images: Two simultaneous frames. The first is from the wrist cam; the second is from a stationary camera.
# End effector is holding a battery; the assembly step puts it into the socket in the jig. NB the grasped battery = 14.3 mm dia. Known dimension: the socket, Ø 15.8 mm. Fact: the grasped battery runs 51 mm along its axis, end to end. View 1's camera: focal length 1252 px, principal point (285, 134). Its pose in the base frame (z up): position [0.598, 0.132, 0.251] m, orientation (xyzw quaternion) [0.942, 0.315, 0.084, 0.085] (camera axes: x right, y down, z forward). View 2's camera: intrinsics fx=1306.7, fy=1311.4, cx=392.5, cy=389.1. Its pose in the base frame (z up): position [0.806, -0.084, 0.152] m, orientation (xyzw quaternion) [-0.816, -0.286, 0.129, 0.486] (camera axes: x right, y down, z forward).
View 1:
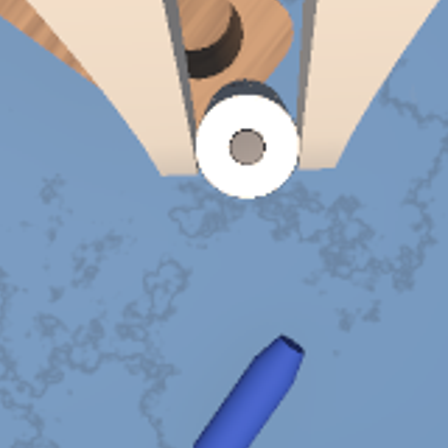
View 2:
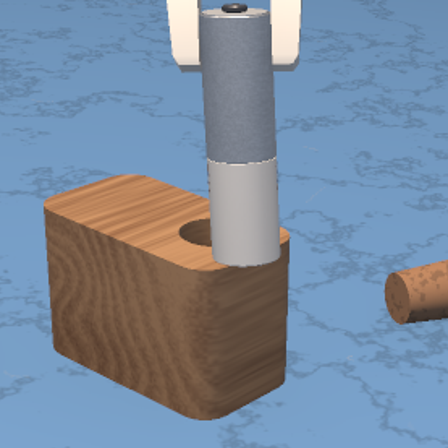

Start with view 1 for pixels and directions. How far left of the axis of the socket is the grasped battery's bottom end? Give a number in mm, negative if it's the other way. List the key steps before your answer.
Leading end at (246, 119), socket at (197, 34)
Gap along the axis ≈ 1.1 mm
Pushed straight in, it lands at (245, 118)
Its miss has a component of 47.0 px right
Scale that way ≈ 5.75 px/mm
Offset = 47.0 / 5.75 = 8.2 mm
Final answer: -8.2

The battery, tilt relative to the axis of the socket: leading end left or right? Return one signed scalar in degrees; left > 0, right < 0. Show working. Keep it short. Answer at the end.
Leading end at (246, 119)
50 mm back along its center line: (247, 146)
If it were straight, that would be at (273, 193)
The difference has a component of 25.2 px left
At about 7.36 px/mm, that's 25.2 / 7.36 = 3.4 mm
Its tail end leans asin(3.4 / 50) = 4° that way, so its leading end points right
Final answer: -4

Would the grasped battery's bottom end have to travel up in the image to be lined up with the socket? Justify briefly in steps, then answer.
Leading end at (246, 119), socket at (197, 34)
Gap along the axis ≈ 1.1 mm
Pushed straight in, it lands at (245, 118)
Its miss has a component of 85.2 px down in the image
Scale that way ≈ 5.67 px/mm
Offset = 85.2 / 5.67 = 15.0 mm
Final answer: yes

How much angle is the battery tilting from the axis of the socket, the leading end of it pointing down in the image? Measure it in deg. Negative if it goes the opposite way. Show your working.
Leading end at (246, 119)
50 mm back along its center line: (247, 146)
If it were straight, that would be at (273, 193)
The difference has a component of 46.9 px up in the image
At about 7.17 px/mm, that's 46.9 / 7.17 = 6.5 mm
Its tail end leans asin(6.5 / 50) = 7° that way, so its leading end points down in the image
Final answer: 7
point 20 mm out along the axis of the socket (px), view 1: (202, 51)
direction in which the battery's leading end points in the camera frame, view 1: [-0.03, -0.08, 1.00]
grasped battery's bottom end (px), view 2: (246, 257)
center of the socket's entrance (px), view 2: (214, 232)
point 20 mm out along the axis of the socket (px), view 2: (214, 145)
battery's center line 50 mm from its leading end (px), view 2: (234, 11)
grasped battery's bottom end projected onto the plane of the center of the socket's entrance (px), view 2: (246, 262)
